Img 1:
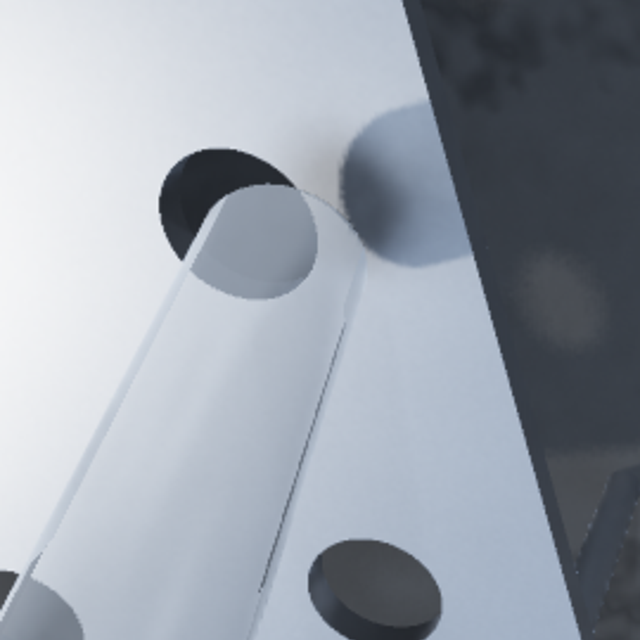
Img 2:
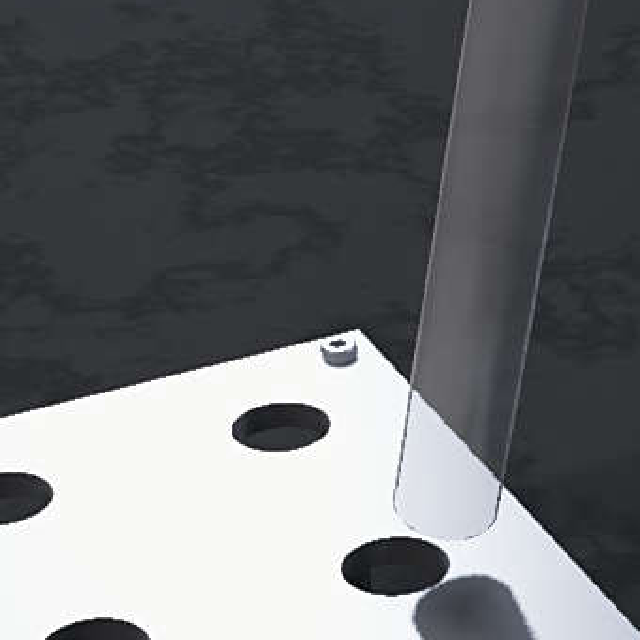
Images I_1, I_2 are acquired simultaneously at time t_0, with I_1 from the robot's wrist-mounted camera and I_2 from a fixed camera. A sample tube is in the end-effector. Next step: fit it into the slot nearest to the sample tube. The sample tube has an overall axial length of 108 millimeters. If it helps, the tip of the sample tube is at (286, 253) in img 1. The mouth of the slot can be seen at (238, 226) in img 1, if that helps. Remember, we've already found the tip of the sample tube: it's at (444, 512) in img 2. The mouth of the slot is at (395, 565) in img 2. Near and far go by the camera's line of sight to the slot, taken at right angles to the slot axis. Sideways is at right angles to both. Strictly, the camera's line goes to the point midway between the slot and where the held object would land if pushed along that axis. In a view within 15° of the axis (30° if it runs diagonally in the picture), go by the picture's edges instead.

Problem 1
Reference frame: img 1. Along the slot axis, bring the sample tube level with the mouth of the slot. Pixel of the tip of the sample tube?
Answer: (313, 227)

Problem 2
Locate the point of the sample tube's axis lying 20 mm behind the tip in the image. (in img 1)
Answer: (238, 370)

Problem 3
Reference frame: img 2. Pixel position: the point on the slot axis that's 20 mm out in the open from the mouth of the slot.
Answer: (386, 436)

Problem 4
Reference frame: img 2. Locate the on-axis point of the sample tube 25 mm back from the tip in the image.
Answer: (470, 355)

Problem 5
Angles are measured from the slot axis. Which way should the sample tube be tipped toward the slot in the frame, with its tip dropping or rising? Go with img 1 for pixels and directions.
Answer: dropping

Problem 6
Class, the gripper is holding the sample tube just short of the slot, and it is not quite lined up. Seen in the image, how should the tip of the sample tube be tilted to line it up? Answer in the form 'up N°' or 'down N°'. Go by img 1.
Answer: down 11°

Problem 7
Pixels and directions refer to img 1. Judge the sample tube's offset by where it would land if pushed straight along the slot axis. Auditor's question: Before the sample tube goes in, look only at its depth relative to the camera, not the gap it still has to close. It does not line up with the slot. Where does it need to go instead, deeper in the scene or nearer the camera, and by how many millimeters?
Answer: Deeper in the scene, 5.6 mm

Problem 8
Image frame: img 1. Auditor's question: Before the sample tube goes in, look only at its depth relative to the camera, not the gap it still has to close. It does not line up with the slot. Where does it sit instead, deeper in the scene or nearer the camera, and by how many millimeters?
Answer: Nearer the camera, 5.6 mm

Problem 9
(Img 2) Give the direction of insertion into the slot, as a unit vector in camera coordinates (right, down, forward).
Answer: [0.06, 0.89, 0.45]

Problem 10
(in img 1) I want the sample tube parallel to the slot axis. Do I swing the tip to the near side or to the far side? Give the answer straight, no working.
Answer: Near side

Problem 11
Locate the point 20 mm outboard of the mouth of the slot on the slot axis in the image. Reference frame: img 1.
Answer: (141, 310)

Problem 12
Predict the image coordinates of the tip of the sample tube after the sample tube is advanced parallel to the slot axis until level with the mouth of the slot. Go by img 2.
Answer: (446, 555)

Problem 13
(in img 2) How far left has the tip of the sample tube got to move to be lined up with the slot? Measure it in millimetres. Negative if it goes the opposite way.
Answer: 6.9
